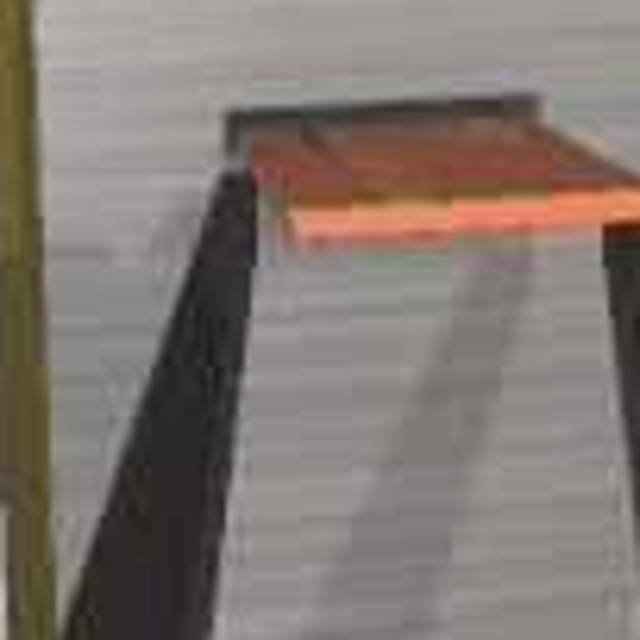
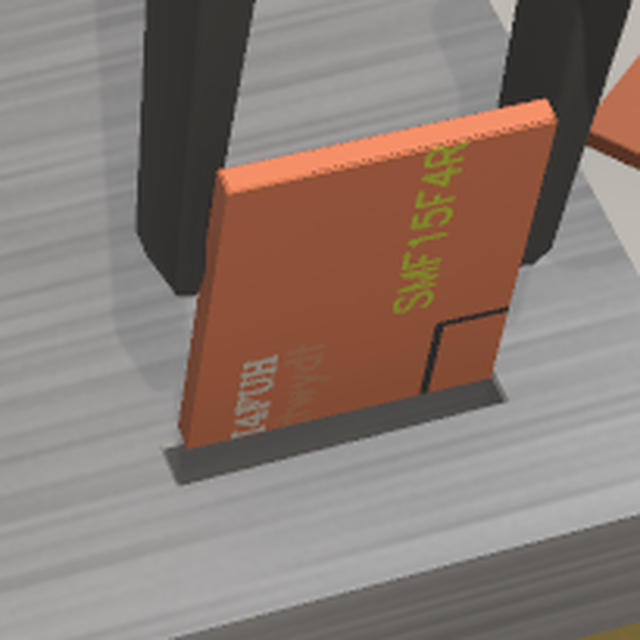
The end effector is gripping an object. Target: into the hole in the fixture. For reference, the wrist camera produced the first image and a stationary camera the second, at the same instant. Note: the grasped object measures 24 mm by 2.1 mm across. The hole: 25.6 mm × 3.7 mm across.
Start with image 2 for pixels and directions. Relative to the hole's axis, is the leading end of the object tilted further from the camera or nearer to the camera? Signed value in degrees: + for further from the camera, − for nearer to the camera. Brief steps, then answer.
If it were straight, the object would be seen about 40° from end-on
It's seen about 34° from end-on
Its rear end leans 40 - 34 = 6° nearer to the camera, so its leading end points further from the camera
=> +6

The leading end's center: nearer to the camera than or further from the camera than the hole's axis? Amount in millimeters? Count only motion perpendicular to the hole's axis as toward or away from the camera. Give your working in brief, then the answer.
Image 2: leading end at [335, 403], hole at [334, 423]
Image 1: leading end at [386, 137], hole at [384, 125]
Let g be the gap along the axis, d the offset away from image 2's camera, and s the offset to the right in image 2
s ≈ -0.1 mm
In image 2 it looks 1.5 mm out along the axis: 0.63 g + 0.77 d = 1.5
In image 1 it looks -0.4 mm across the axis (right is positive): -0.87 d - 0.5 s = -0.4
Solving: g = 1.7 mm, d = 0.5 mm
=> 0.5 mm further

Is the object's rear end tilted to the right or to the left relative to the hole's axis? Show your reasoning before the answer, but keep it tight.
Leading end at [335, 403]
30 mm back along its center line: [385, 161]
If it were straight, that would be at [353, 127]
The difference has a component of 33.8 px to the right
At about 14.63 px/mm, that's 33.8 / 14.63 = 2.3 mm
Its rear end leans asin(2.3 / 30) = 4° that way, so its leading end points to the left
=> Right

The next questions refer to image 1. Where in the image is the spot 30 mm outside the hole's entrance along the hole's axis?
[480, 244]

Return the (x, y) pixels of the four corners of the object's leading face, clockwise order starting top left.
[235, 131], [533, 116], [534, 142], [236, 158]

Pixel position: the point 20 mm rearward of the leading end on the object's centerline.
[438, 181]

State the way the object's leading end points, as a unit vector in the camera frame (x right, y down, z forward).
[-0.19, -0.10, 0.98]

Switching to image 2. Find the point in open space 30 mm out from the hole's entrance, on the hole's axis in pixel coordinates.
[353, 149]

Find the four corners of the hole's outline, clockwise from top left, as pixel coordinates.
[163, 446], [486, 364], [504, 399], [179, 483]

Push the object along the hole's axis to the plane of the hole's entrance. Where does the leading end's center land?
[334, 417]

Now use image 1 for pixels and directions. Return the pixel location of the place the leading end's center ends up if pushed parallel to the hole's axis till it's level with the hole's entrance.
[382, 131]
